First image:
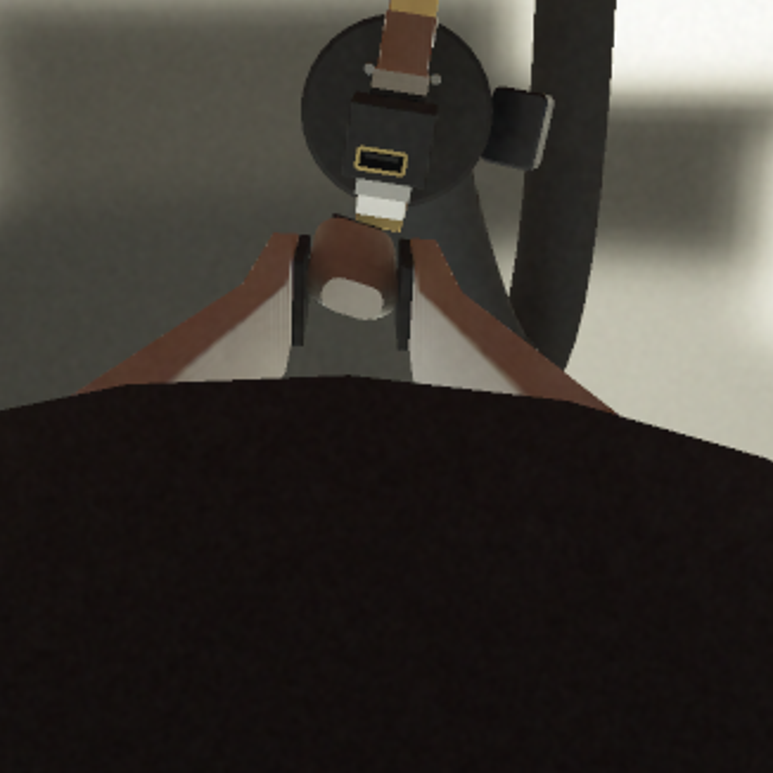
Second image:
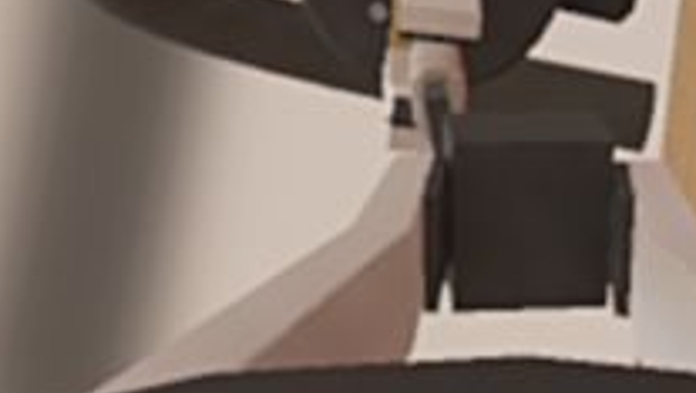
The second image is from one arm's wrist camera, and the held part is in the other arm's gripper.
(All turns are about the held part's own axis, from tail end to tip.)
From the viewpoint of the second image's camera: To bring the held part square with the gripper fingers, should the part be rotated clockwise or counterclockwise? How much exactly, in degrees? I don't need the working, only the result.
16.0° clockwise
